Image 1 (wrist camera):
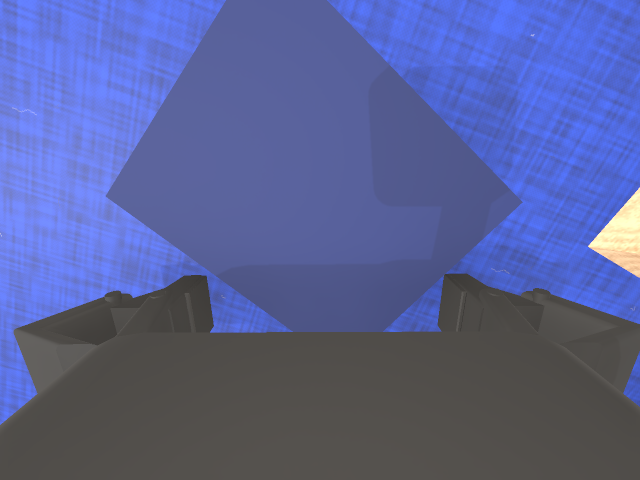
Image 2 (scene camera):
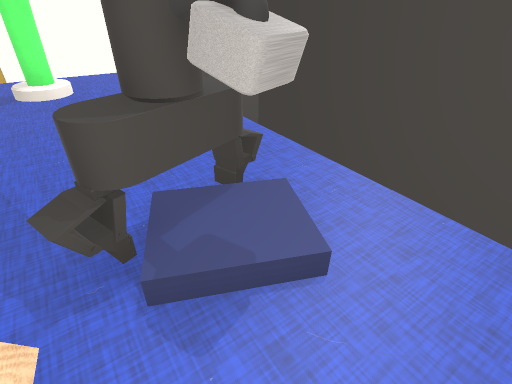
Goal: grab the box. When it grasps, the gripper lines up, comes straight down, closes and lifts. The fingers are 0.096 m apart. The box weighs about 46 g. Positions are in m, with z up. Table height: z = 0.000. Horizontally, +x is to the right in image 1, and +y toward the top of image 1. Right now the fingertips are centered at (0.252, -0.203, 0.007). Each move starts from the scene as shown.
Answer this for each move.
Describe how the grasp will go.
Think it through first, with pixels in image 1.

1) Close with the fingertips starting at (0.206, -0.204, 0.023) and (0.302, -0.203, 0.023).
Open fingertips: (201, 323) and (464, 322)
Their height above the table: 0.023 m
Way in: clear.
Between the pads: nothing. They close 0.003 m short of it.
Answer: The fingers miss it, and close on air.

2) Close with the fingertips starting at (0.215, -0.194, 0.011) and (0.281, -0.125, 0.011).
Open fingertips: (231, 284) and (417, 90)
Their height above the table: 0.011 m
Way in: clear.
The fingers overlap it by 0.009 m from their tips.
Width at the pads: 0.088 m
Once gripped, the pads press on it head-on.
Weight: about 46 g
Center of mass: (313, 195), 0.002 m horizontally from the middle of where it's gripped
The pads can hold that.
Answer: It's held firmly, and lifts cleanly.

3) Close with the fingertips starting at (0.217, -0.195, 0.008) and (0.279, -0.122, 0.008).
Open fingertips: (239, 283) and (408, 81)
Their height above the table: 0.008 m
Way in: clear.
The fingers overlap it by 0.012 m from their tips.
Width at the pads: 0.086 m
Once gripped, the pads press on it head-on.
Weight: about 46 g
Center of mass: (313, 195), 0.001 m horizontally from the middle of where it's gripped
The pads can hold that.
Answer: It's held firmly, and lifts cleanly.

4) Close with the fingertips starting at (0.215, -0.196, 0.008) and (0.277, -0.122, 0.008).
Open fingertips: (234, 283) and (400, 83)
Their height above the table: 0.008 m
Way in: clear.
The fingers overlap it by 0.012 m from their tips.
Width at the pads: 0.087 m
Once gripped, the pads press on it head-on.
Weight: about 46 g
Center of mass: (313, 195), 0.002 m horizontally from the middle of where it's gripped
The pads can hold that.
Answer: It's held firmly, and lifts cleanly.

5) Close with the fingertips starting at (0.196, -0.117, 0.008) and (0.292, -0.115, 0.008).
Open fingertips: (155, 66) and (451, 58)
Their height above the table: 0.008 m
Way in: clear.
The fingers overlap it by 0.012 m from their tips.
They meet a corner or a slope.
That's too steep for friction to hold.
Answer: It slips out as the fingers close.

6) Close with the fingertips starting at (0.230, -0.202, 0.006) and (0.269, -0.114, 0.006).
Open fingertips: (273, 296) and (376, 57)
Their height above the table: 0.006 m
Way in: a finger hits the box at (295, 326).
Answer: A finger hits the box on the way in.

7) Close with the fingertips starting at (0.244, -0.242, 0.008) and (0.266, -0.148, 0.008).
Open fingertips: (307, 376) and (364, 165)
Their height above the table: 0.008 m
Way in: a finger hits the box at (334, 156).
Answer: A finger hits the box on the way in.

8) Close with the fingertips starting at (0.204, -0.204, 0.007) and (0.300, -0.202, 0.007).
Open fingertips: (210, 301) and (440, 299)
Their height above the table: 0.007 m
Way in: clear.
The fingers overlap it by 0.013 m from their tips.
They meet a corner or a slope.
That's too steep for friction to hold.
Answer: It slips out as the fingers close.
